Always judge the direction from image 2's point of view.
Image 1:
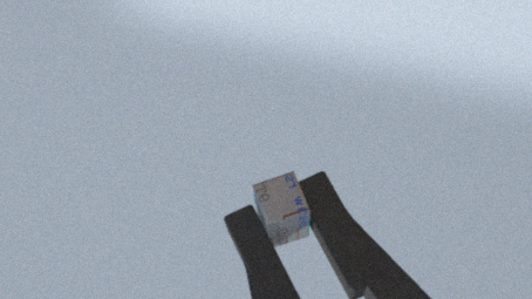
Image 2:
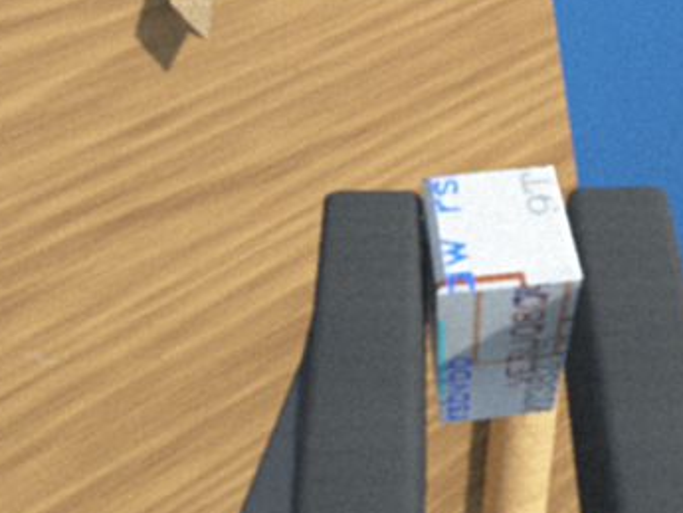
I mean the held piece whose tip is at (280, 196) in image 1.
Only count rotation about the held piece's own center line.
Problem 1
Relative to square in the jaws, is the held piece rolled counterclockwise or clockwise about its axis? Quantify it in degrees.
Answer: Counterclockwise, 6 deg
